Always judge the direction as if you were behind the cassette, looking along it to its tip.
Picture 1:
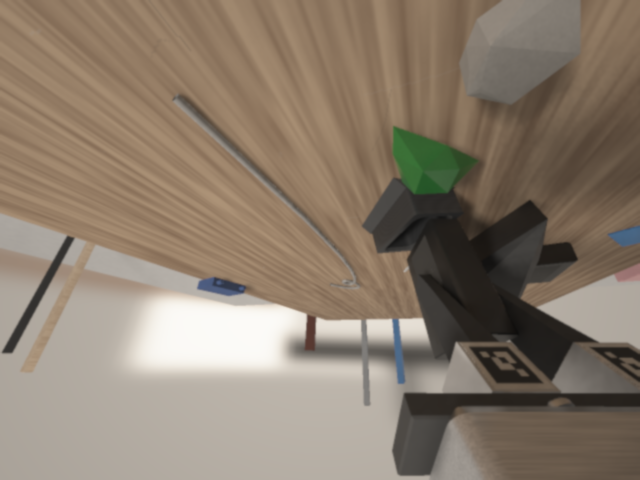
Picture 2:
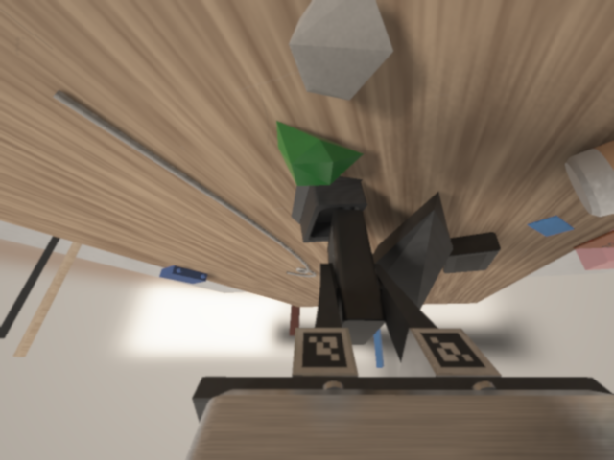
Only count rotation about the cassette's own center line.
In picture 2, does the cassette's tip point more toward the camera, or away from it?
away

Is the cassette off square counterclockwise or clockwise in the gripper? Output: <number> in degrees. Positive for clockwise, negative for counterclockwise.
2
